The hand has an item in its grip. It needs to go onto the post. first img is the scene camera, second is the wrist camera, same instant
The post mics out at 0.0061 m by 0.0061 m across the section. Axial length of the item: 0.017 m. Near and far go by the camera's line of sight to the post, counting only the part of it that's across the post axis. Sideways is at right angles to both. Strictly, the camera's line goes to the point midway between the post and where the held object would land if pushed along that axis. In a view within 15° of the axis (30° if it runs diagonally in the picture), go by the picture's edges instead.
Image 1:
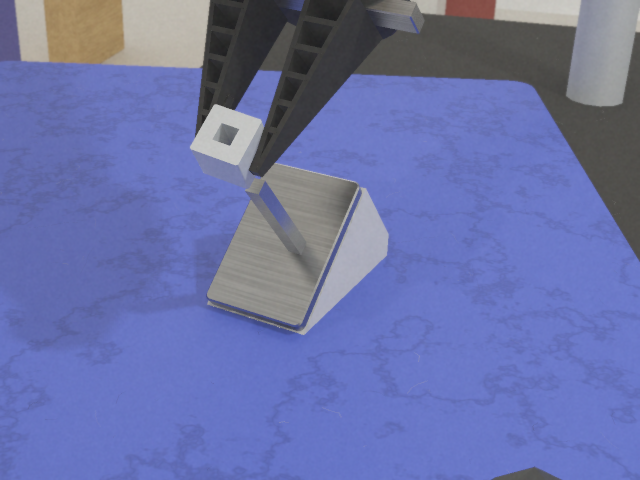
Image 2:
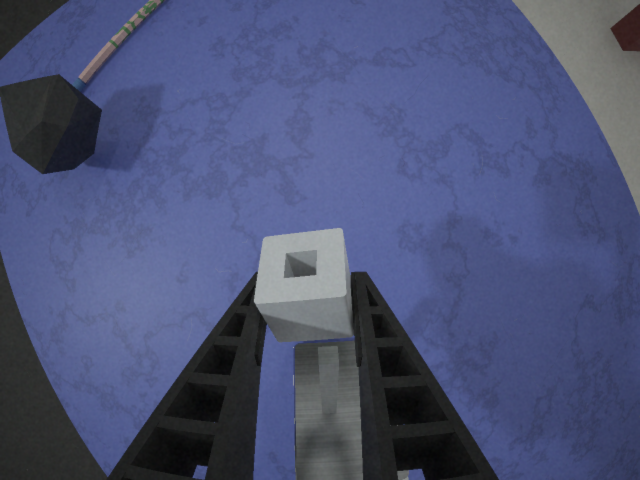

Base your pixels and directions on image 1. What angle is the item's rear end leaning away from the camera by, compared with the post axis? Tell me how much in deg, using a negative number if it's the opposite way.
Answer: -6
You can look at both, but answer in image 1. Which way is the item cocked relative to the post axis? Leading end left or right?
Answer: Left
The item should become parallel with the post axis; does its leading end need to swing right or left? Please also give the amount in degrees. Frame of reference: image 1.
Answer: Right, 5°
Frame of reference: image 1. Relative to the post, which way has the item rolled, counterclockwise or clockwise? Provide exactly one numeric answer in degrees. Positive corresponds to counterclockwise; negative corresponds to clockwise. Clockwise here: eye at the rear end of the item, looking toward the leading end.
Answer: -3
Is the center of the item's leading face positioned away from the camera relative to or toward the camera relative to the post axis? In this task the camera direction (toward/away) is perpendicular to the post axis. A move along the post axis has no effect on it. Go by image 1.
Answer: Toward
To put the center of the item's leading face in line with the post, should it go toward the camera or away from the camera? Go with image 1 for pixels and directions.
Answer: Away
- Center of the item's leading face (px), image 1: [237, 159]
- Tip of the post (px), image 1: [254, 185]
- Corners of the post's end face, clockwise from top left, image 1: [251, 177], [265, 180], [258, 194], [244, 190]
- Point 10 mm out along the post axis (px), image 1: [245, 172]
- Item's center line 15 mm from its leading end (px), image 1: [227, 137]
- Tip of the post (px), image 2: [328, 355]
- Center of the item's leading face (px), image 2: [315, 307]
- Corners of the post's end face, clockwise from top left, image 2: [317, 346], [337, 345], [339, 363], [318, 364]
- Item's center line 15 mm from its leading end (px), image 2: [302, 270]
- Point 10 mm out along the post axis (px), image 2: [328, 339]
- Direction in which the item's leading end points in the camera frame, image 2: [0.16, 0.67, 0.72]
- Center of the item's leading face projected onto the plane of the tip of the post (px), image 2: [318, 350]
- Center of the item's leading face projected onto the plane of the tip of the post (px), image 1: [259, 191]
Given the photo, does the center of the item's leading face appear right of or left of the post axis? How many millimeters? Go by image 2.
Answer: Left, 3 mm
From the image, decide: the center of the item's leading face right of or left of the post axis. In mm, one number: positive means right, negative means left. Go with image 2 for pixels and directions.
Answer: -3
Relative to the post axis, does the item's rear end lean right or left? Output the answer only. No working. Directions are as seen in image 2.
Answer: Left
